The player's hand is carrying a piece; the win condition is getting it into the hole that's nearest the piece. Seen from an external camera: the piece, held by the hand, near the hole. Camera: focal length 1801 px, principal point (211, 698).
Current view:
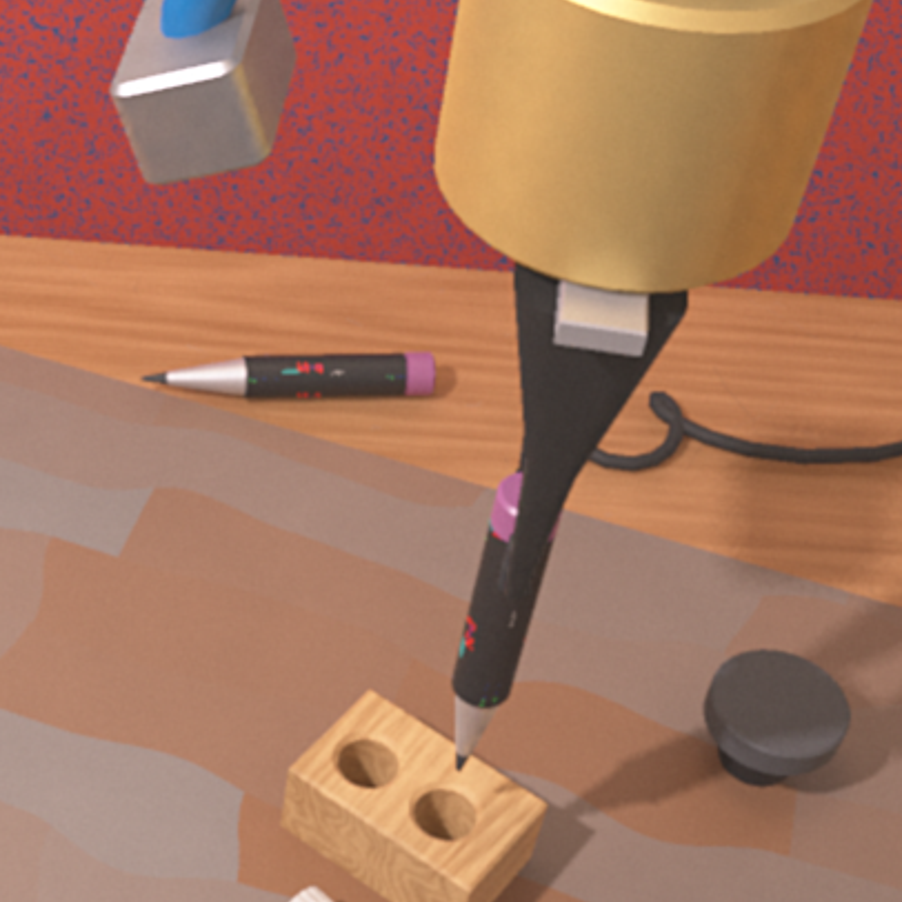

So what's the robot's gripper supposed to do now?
It's lined up and straight, so push it straight in.
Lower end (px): (458, 769)
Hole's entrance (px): (445, 810)
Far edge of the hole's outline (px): (452, 786)
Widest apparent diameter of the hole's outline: 64 px
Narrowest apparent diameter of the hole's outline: 50 px
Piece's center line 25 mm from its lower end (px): (472, 717)
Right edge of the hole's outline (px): (476, 819)
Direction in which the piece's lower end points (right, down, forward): [-0.05, 0.62, 0.78]
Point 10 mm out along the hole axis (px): (450, 791)
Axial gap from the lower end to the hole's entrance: 21.9 mm
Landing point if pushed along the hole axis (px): (447, 812)
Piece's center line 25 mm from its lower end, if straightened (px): (472, 717)
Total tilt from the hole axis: 0°
